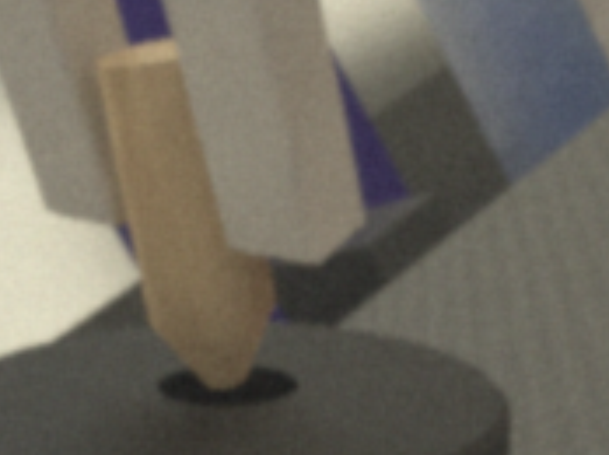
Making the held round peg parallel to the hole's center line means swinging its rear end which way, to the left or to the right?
right
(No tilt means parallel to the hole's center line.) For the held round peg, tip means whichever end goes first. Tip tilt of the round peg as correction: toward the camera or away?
As correction, the tip should be tilted 5° toward the camera.
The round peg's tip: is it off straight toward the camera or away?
Away, by 5°.
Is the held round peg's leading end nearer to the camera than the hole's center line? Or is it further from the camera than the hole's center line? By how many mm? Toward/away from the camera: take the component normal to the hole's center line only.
nearer, 0.2 mm
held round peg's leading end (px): (226, 380)
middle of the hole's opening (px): (227, 384)
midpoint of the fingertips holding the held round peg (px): (198, 221)
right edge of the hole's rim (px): (298, 383)
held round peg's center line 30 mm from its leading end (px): (173, 105)
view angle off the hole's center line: 73 deg
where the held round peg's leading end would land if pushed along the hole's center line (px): (226, 385)
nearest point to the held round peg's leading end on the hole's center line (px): (227, 379)
